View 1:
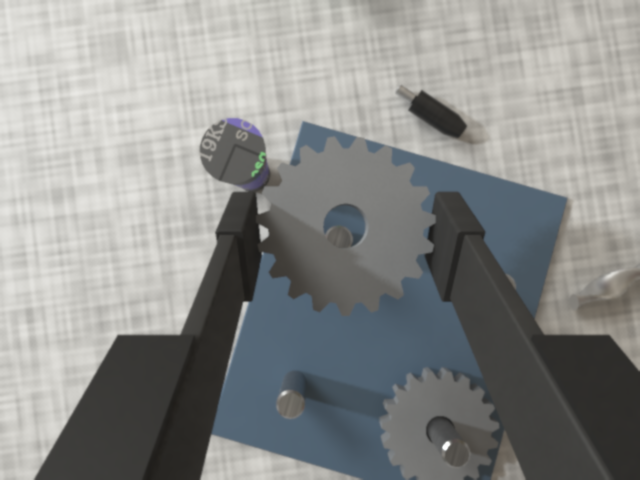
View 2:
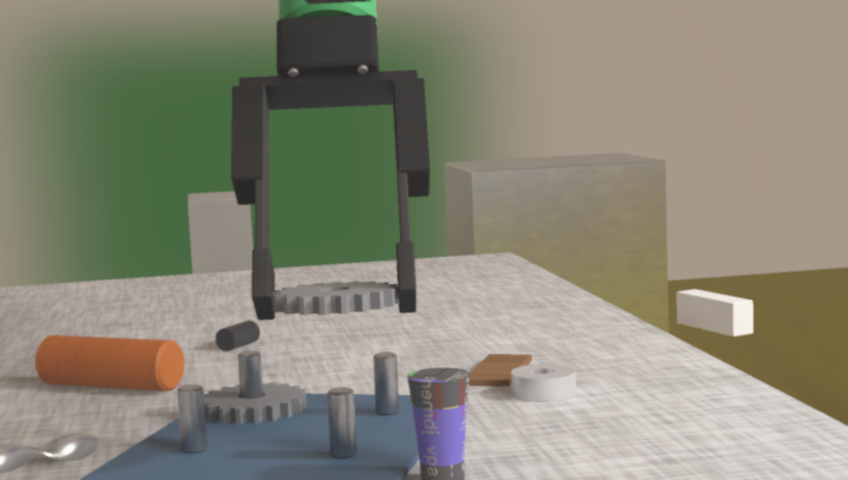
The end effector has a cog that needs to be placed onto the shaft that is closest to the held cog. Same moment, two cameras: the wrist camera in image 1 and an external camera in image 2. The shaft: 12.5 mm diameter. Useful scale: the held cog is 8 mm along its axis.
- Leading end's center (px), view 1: (344, 226)
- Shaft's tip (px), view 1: (338, 239)
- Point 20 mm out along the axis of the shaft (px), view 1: (341, 237)
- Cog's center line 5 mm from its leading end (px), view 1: (345, 226)
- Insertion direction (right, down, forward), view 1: [0.00, 0.03, 1.00]
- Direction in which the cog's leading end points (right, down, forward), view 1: [0.00, -0.01, 1.00]
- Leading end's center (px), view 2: (335, 305)
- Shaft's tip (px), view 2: (340, 389)
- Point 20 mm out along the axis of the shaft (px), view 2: (338, 347)
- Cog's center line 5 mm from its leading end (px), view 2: (335, 295)
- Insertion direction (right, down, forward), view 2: [0.04, 0.99, 0.13]
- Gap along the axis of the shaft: 40.0 mm
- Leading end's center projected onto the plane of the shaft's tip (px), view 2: (340, 391)
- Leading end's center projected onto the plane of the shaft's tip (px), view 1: (338, 232)
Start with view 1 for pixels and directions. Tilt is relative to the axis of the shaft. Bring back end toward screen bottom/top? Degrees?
Toward screen top, 3°
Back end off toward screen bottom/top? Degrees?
Toward screen bottom, 3°
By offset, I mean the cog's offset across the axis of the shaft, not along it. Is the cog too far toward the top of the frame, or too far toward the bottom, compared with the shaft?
Too far toward the top
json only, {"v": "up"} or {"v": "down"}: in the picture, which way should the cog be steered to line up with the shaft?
{"v": "down"}
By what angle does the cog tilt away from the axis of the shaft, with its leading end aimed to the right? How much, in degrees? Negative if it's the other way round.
0
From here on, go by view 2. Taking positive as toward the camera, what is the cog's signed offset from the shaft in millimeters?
+2.8 mm
